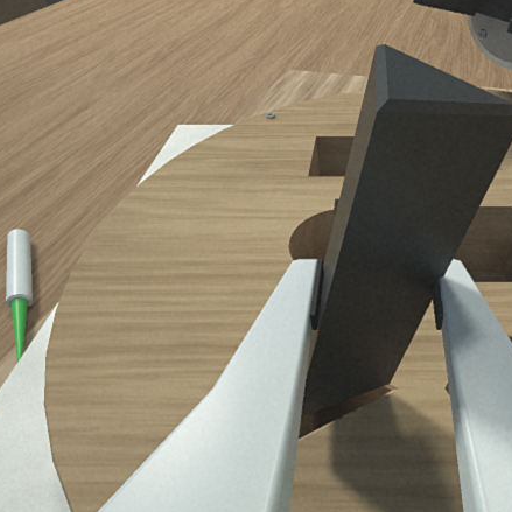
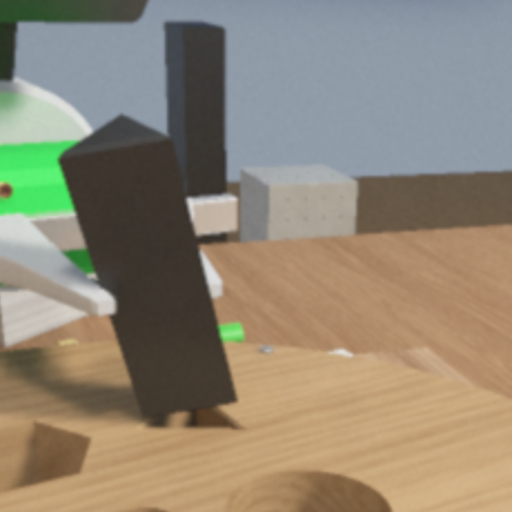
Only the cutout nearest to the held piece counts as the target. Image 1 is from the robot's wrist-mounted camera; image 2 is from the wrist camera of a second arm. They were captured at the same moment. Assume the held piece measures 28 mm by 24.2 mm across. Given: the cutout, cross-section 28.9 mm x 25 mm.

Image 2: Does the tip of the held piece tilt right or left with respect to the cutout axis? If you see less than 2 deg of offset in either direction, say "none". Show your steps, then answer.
Tip at (192, 397)
50 mm back along its center line: (147, 241)
If it were straight, that would be at (188, 227)
The difference has a component of 40.5 px left
At about 3.82 px/mm, that's 40.5 / 3.82 = 10.6 mm
Its rear end leans asin(10.6 / 50) = 12° that way, so its tip points right
Answer: Right

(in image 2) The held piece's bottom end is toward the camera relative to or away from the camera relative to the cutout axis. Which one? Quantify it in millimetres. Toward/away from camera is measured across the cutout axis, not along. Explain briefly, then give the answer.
Image 2: tip at (192, 397), cutout at (192, 414)
Image 1: tip at (331, 377), cutout at (332, 388)
Let g be the gap along the axis, d the offset away from image 2's camera, and s the offset to the right in image 2
s ≈ 0.0 mm
In image 2 it looks 5.1 mm out along the axis: 0.9 g + 0.43 d = 5.1
In image 1 it looks 2.9 mm out along the axis: 0.51 g - 0.68 d + 0.52 s = 2.9
Solving: g = 5.7 mm, d = 0.0 mm
Answer: 0.0 mm

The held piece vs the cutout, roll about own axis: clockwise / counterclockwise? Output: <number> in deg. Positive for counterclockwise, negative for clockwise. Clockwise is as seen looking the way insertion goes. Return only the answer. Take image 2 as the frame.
0

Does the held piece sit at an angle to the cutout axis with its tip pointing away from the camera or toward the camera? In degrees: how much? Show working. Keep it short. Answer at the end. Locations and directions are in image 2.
If it were straight, the held piece would be seen about 66° from end-on
It's seen about 57° from end-on
Its rear end leans 66 - 57 = 9° toward the camera, so its tip points away from the camera
Answer: Away, 9 deg

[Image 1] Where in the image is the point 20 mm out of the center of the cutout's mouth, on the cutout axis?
(326, 346)

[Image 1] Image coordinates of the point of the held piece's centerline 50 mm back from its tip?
(379, 233)

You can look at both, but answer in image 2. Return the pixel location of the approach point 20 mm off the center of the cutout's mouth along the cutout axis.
(191, 351)

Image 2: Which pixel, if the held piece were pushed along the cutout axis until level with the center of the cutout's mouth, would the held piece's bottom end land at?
(192, 414)

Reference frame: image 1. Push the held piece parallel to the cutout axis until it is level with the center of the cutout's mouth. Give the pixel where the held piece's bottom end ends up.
(332, 388)

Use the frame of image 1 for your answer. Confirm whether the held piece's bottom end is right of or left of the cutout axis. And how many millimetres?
0.0 mm
